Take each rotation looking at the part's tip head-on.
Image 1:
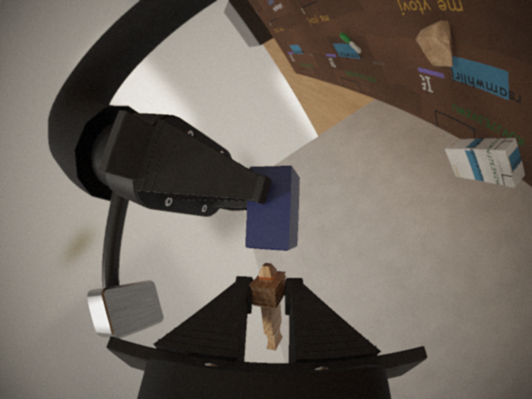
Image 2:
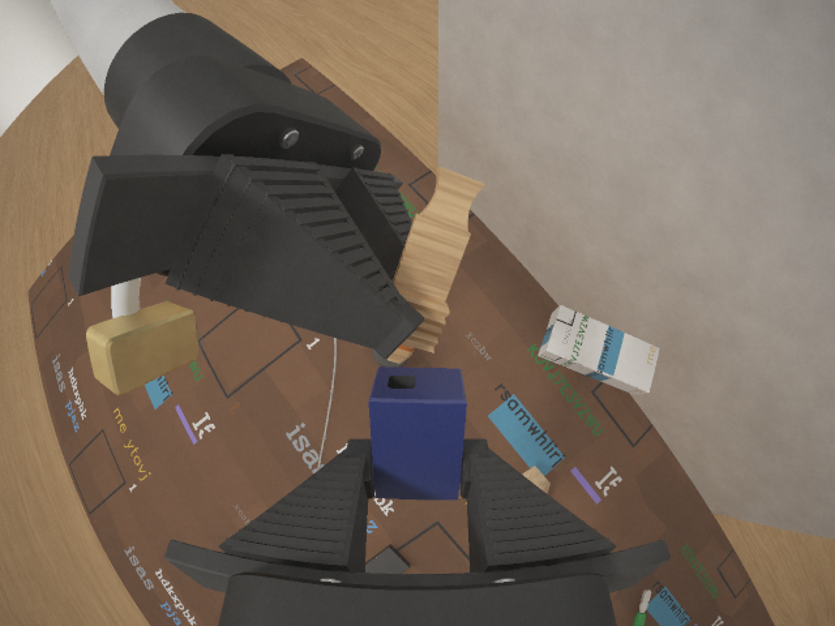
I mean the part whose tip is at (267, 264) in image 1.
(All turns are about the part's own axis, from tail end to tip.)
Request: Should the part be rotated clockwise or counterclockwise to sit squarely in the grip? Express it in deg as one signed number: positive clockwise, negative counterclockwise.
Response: -20
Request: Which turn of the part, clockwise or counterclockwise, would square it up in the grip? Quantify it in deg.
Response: counterclockwise, 20°
